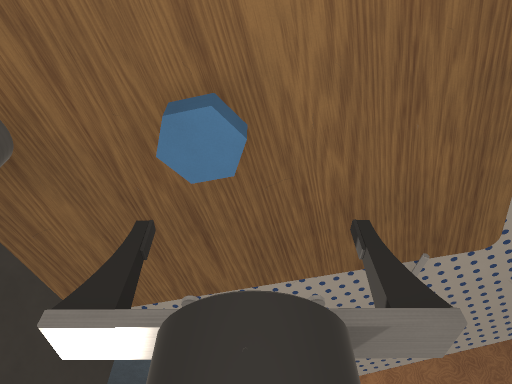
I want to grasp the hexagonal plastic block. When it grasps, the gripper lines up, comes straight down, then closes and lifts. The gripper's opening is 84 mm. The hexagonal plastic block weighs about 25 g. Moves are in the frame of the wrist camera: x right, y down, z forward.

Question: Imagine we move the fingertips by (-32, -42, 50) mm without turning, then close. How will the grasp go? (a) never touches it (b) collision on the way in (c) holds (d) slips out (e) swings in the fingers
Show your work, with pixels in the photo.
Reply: Open fingertips: (124, 143) and (271, 143)
Their height above the table: 6 mm
Way in: clear.
The fingers overlap it by 10 mm from their tips.
Width at the pads: 48 mm
Once gripped, the pads press on it about 10° from head-on.
Weight: about 25 g
Center of mass: (202, 140), 4 mm horizontally from the middle of where it's gripped
The pads can hold that.
Answer: c

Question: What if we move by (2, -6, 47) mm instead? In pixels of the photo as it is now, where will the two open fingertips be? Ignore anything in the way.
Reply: (182, 205) and (331, 205)

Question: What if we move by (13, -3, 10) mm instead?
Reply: (189, 216) and (372, 215)

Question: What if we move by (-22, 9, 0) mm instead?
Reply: (102, 245) and (299, 244)
